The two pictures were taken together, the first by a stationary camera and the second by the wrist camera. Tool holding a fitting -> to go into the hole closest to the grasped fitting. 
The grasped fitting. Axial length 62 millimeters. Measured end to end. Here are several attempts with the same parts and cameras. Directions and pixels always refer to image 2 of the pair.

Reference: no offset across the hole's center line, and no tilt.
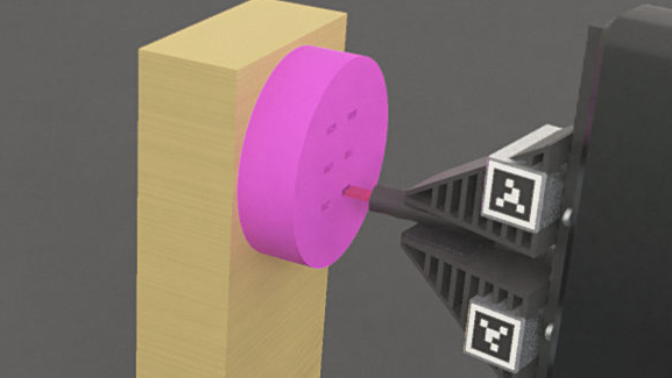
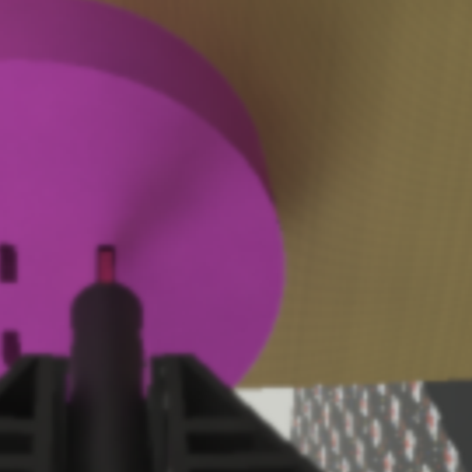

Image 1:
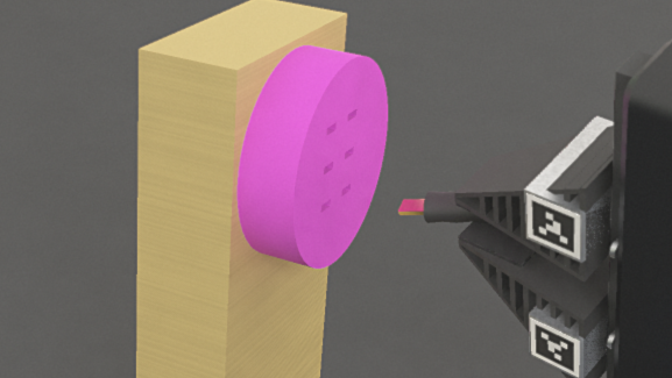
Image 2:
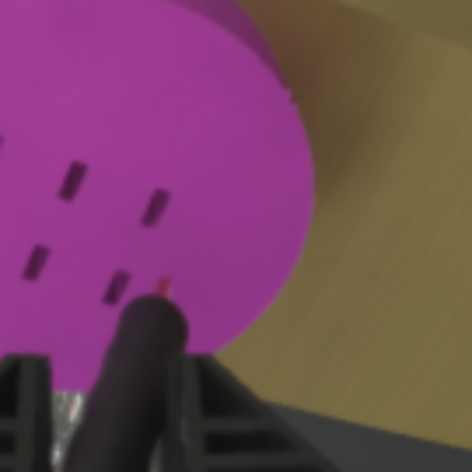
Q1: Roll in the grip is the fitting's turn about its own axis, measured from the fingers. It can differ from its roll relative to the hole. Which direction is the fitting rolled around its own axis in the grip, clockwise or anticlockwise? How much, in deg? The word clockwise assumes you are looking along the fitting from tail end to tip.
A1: 0 deg

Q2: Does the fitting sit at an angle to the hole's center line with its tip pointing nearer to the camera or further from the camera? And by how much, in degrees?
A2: 7 deg further
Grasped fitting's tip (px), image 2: (164, 295)
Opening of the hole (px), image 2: (155, 208)
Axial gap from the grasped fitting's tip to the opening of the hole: 18.6 mm

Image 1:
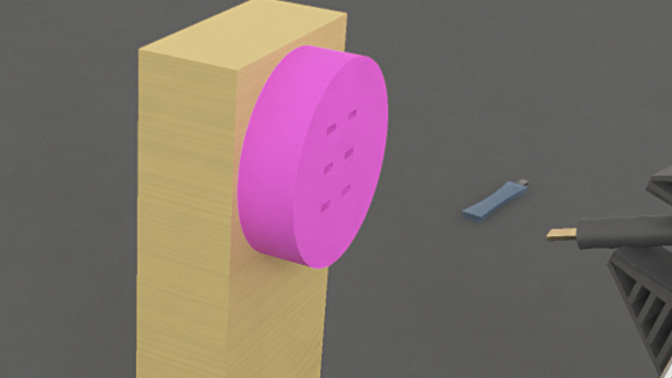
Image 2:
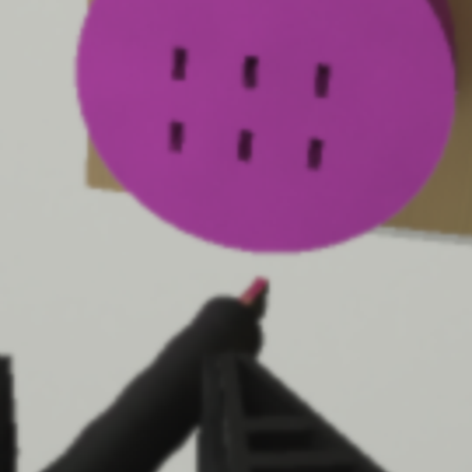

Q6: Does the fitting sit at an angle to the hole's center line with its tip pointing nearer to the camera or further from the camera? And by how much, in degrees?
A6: 1 deg further
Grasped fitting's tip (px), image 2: (262, 295)
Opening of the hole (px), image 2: (322, 80)
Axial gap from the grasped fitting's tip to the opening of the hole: 62.1 mm
